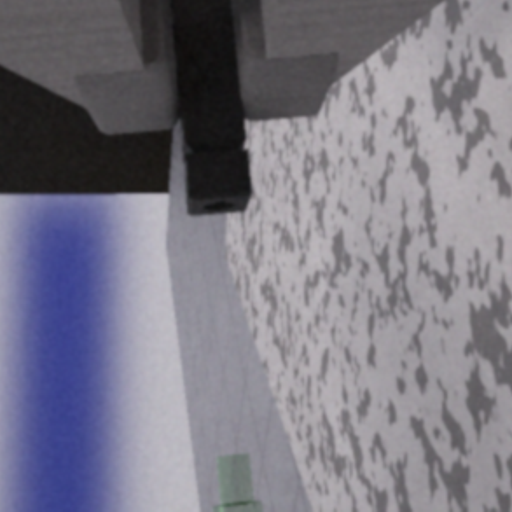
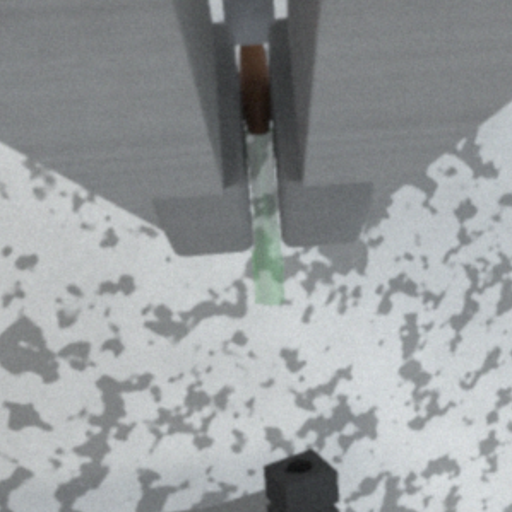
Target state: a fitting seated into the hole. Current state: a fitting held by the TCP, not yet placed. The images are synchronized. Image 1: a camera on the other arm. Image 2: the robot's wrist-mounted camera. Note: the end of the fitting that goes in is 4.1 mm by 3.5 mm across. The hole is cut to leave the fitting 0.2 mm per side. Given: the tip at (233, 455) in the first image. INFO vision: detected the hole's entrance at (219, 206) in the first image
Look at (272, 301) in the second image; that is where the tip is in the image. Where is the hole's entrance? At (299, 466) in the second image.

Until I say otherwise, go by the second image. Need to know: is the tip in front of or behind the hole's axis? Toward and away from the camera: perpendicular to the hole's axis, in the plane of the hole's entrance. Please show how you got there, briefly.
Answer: The second image: tip at (272, 301), hole at (299, 466)
The first image: tip at (233, 455), hole at (219, 206)
Let g be the gap along the axis, d the offset away from the second image's camera, and s the offset to the right in the second image
s ≈ -2.1 mm
In the second image it looks 22.3 mm out along the axis: 0.85 g + 0.53 d = 22.3
In the first image it looks -1.1 mm across the axis (right is positive): 0.87 d - 0.5 s = -1.1
Solving: g = 27.8 mm, d = -2.5 mm
Answer: In front

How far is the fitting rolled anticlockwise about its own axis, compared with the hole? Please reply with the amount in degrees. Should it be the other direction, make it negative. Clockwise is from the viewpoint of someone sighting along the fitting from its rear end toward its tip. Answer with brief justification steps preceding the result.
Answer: Across its tip, its midline runs from (257, 302) to (287, 300)
Matched to the hole, that would run from (259, 304) to (285, 298)
So it's rolled about 25° clockwise
Answer: -25

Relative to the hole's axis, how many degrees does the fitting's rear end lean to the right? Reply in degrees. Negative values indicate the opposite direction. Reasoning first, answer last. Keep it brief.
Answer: Tip at (272, 301)
30 mm back along its center line: (255, 87)
If it were straight, that would be at (255, 87)
The difference has a component of 0.0 px to the left
At about 7.64 px/mm, that's 0.0 / 7.64 = 0.0 mm
Its rear end leans asin(0.0 / 30) = 0° that way
Answer: 0

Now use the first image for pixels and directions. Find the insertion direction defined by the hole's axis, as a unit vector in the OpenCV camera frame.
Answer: [-0.09, -0.92, 0.37]

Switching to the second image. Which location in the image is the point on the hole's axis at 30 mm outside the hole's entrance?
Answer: (285, 280)

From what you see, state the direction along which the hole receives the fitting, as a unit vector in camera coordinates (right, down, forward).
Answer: [0.06, 0.97, 0.25]

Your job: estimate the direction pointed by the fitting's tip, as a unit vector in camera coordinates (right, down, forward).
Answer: [0.06, 0.97, 0.25]

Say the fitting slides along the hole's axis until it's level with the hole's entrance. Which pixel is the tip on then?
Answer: (286, 476)

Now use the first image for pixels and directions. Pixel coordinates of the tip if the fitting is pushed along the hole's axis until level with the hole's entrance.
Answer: (209, 201)
